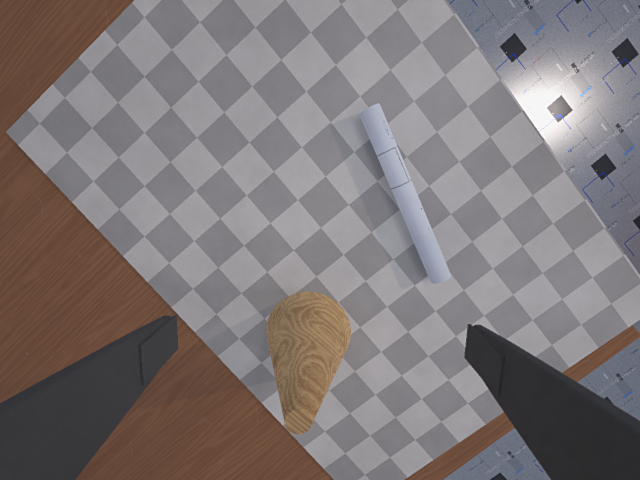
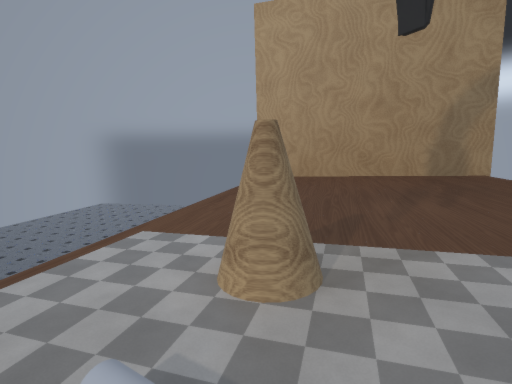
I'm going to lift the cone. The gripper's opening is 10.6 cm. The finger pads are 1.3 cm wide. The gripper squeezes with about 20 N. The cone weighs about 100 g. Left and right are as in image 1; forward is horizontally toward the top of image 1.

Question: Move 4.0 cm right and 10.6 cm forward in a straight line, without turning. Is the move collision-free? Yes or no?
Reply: Yes
